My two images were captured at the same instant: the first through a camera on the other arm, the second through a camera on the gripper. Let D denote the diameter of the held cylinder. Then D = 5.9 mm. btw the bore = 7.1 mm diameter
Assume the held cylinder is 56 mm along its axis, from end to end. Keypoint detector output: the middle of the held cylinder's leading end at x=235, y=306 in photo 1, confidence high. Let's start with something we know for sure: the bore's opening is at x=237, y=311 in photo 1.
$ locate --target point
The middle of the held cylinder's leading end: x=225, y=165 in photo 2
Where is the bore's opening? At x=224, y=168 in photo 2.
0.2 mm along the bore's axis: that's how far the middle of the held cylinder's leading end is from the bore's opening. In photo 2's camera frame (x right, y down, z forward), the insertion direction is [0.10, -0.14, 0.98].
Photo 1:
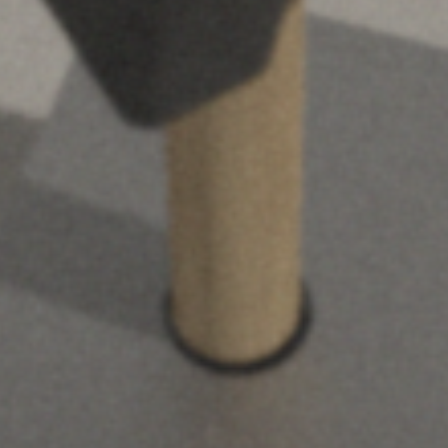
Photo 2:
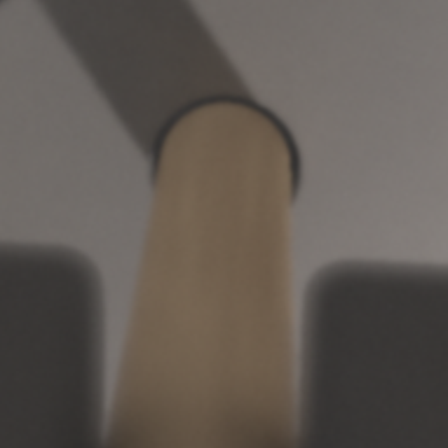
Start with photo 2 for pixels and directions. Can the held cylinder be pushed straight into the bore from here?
Yes. It's lined up and straight, so push it straight in.
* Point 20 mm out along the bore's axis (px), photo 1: x=234, y=57
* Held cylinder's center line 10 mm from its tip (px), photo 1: x=233, y=187
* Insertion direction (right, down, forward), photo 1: [0.01, 0.49, 0.87]
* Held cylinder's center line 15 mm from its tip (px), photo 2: x=215, y=278
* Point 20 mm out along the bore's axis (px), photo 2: x=211, y=330
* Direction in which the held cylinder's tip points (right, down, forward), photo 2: [0.10, -0.14, 0.98]
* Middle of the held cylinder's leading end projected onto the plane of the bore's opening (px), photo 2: x=225, y=164
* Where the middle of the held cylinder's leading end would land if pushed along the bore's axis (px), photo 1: x=235, y=308
